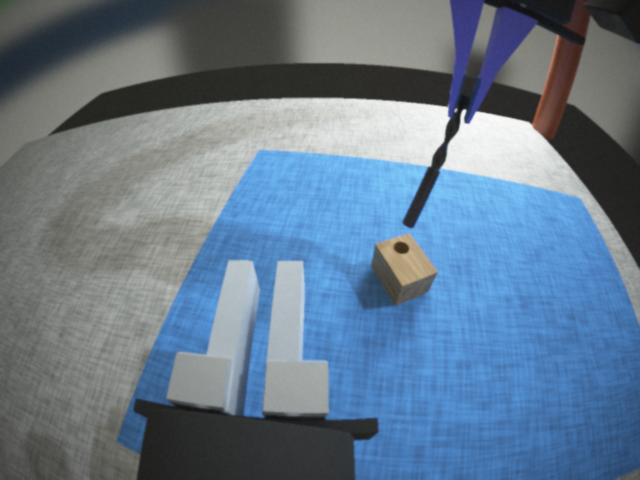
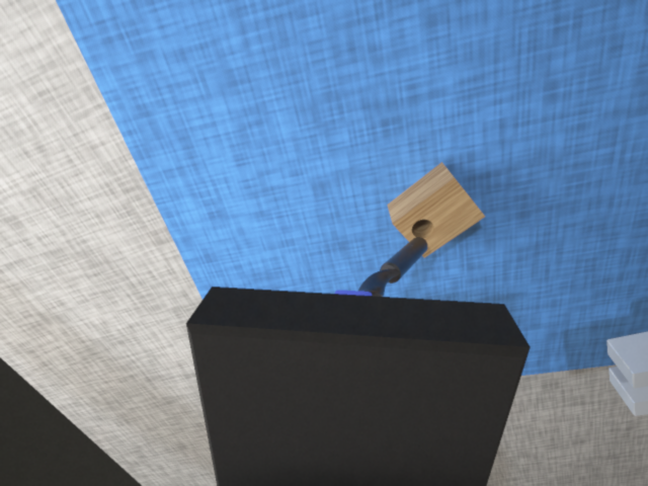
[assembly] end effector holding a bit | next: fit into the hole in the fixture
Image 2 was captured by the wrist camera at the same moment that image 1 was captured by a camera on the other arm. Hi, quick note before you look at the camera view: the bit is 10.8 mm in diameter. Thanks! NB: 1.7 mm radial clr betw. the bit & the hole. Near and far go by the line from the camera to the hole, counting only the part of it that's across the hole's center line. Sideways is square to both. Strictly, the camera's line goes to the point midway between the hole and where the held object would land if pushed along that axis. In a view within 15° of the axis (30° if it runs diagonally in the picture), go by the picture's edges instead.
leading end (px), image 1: (407,225)
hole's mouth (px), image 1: (401,247)
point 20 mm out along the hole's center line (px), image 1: (405,231)
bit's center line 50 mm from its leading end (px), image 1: (433,170)
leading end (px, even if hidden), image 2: (419,245)
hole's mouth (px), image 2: (422,229)
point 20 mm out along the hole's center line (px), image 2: (429,244)
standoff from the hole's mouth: 20.8 mm
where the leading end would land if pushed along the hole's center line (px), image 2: (413,229)
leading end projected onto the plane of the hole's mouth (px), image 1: (402,242)

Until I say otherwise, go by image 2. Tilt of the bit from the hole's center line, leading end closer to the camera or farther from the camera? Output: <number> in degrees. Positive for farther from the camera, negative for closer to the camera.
23

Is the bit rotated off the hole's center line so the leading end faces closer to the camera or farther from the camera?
farther

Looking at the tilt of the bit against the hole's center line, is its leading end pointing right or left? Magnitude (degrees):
right, 20°

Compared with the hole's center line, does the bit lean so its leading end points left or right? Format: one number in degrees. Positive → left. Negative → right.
-20

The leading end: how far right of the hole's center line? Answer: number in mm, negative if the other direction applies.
-5.5

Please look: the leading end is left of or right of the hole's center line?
left

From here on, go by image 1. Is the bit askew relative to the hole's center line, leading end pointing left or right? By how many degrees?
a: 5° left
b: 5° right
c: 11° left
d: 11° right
c

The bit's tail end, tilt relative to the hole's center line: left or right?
right
